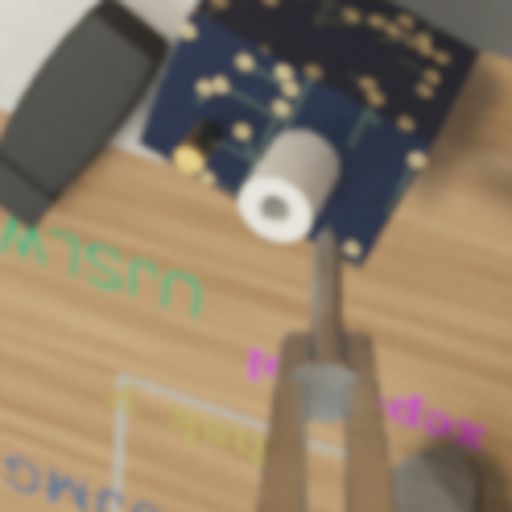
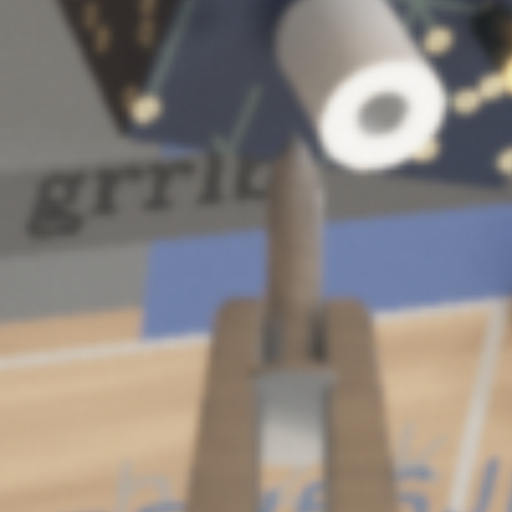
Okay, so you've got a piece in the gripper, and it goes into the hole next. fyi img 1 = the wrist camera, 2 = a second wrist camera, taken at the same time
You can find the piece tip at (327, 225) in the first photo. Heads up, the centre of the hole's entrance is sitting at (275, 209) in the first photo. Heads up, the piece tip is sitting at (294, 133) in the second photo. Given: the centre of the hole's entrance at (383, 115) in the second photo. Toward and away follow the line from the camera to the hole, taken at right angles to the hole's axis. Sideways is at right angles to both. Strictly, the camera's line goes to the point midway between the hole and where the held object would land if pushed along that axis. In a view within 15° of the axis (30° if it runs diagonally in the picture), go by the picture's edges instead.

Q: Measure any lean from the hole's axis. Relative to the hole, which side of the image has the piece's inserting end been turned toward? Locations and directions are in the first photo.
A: Left

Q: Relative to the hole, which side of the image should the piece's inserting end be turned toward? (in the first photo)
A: Right

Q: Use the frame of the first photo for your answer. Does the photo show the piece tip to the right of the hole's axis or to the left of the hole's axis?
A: right

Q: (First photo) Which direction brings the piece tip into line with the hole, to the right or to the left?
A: left

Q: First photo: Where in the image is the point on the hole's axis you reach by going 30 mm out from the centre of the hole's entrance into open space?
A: (182, 360)

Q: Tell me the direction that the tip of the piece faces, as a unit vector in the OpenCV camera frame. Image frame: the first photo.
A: [-0.01, -0.62, 0.79]

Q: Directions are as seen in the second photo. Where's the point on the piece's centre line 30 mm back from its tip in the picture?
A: (292, 411)

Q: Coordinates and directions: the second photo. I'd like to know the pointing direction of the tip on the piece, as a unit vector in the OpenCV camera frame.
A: [-0.01, -0.62, 0.79]

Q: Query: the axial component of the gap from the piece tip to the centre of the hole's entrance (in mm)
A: 0.5 mm

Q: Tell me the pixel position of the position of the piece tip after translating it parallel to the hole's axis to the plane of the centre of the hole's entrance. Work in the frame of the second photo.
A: (292, 130)

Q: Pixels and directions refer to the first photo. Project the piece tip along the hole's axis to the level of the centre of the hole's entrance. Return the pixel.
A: (328, 223)
